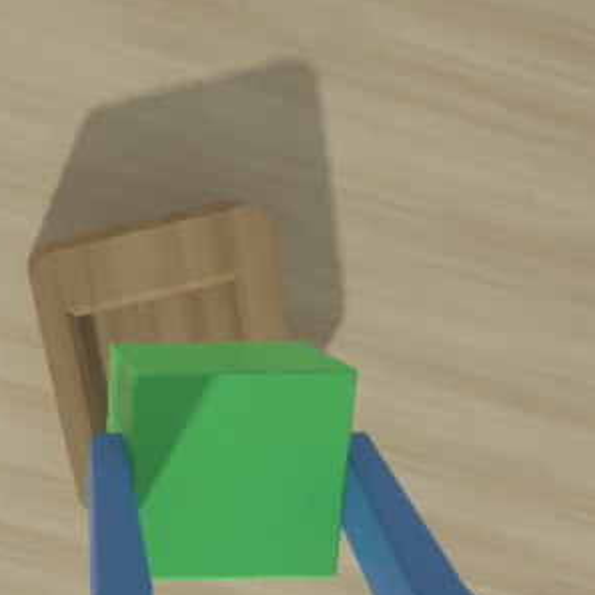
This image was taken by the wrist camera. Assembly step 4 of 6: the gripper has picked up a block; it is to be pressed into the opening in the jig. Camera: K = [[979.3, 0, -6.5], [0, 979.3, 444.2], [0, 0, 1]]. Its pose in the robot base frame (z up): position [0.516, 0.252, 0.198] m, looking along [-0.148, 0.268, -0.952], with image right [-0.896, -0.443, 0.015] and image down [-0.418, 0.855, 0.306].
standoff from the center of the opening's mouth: 41.1 mm

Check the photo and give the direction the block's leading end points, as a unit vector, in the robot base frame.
[0.00, 0.04, -1.00]
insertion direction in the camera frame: [-0.01, -0.31, 0.95]

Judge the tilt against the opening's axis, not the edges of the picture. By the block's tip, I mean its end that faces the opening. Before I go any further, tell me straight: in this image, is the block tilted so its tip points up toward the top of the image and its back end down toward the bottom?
No

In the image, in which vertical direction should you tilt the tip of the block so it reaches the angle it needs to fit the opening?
Up
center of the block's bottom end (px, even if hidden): (200, 435)

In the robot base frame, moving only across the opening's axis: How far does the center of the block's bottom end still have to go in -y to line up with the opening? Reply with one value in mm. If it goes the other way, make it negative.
0.6
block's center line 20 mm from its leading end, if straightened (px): (233, 480)
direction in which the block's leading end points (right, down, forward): [-0.03, -0.27, 0.96]

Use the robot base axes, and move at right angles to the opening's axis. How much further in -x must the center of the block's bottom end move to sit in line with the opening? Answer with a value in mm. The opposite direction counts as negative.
3.4
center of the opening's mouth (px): (171, 376)
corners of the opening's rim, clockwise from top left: (78, 318), (236, 281), (259, 431), (109, 465)

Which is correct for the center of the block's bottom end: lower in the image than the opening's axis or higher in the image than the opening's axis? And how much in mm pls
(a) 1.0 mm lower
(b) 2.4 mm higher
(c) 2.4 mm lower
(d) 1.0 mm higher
d

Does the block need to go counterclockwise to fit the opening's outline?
Yes
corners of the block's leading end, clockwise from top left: (113, 345), (298, 344), (283, 519), (106, 521)
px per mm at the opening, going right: 5.2
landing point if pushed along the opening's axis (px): (154, 371)
